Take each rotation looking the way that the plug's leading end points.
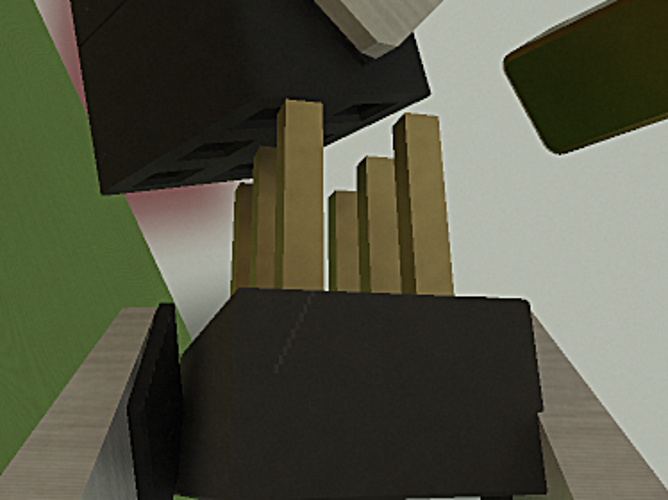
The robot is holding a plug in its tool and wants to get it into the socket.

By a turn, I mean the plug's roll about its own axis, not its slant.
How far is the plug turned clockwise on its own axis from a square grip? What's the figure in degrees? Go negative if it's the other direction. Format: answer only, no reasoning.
16

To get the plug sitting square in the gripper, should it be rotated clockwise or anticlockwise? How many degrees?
16° anticlockwise
